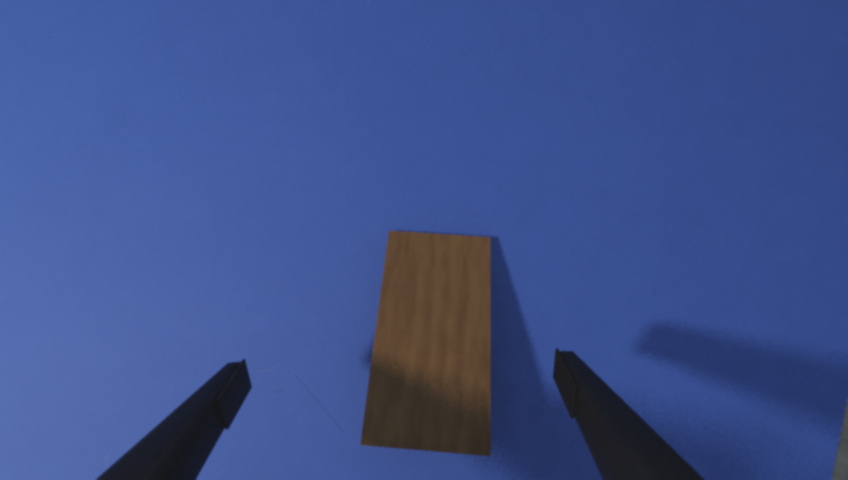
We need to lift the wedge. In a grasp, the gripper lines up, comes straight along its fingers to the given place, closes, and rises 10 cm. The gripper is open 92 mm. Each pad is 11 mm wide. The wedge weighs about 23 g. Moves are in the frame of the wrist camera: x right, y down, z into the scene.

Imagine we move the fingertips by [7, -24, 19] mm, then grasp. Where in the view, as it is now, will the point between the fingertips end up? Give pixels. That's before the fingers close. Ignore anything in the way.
[425, 280]

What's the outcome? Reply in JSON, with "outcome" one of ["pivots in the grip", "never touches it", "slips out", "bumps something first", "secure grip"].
{"outcome": "never touches it"}
